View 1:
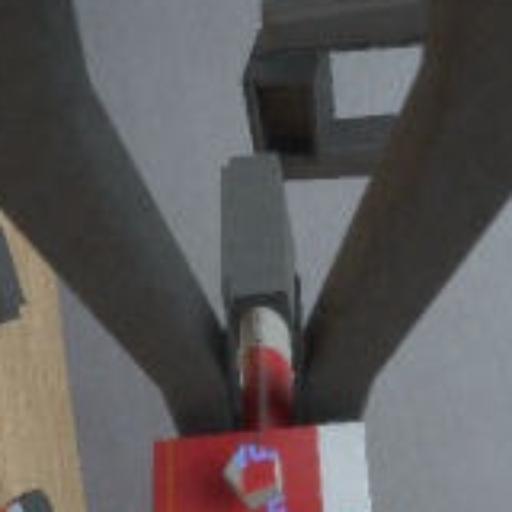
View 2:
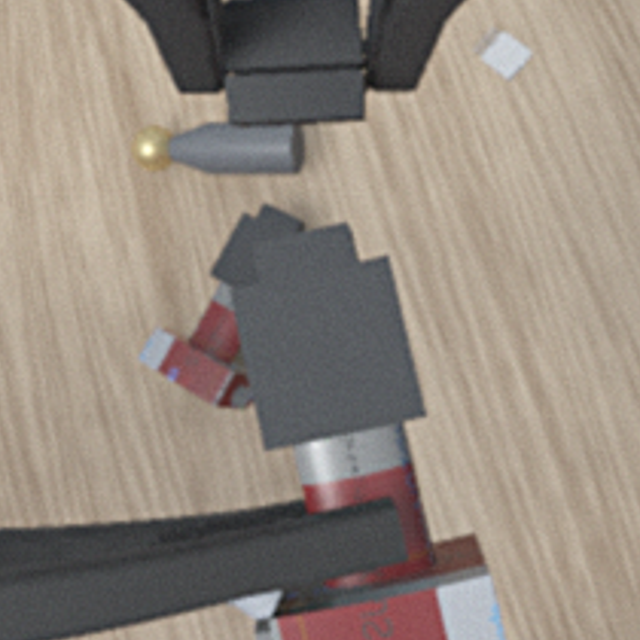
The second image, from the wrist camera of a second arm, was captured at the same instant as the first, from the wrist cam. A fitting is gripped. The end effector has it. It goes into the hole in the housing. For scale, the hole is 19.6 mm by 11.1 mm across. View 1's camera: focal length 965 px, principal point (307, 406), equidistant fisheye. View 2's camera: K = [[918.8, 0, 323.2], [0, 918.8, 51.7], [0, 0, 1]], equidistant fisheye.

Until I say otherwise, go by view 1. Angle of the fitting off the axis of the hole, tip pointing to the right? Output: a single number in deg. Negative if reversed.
-13.6

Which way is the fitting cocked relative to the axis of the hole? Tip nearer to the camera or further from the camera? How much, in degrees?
6.9° nearer

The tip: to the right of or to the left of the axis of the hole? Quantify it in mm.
1.9 mm left

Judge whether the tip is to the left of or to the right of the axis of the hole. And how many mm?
1.9 mm left

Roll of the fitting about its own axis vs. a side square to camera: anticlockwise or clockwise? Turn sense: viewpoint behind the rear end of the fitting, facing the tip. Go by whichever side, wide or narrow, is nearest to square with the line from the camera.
anticlockwise

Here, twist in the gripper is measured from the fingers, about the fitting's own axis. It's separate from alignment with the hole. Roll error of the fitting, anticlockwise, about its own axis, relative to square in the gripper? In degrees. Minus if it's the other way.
6.2
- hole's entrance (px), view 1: (283, 124)
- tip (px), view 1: (258, 181)
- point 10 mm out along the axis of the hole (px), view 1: (276, 151)
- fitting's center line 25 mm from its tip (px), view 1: (262, 277)
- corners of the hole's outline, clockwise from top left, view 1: (254, 89), (303, 89), (311, 157), (265, 157)
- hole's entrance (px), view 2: (299, 123)
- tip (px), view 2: (302, 234)
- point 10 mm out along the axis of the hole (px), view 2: (302, 176)
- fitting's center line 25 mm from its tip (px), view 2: (331, 362)
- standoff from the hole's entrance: 21.2 mm
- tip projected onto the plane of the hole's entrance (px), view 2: (297, 123)
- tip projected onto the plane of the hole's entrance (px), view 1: (275, 122)
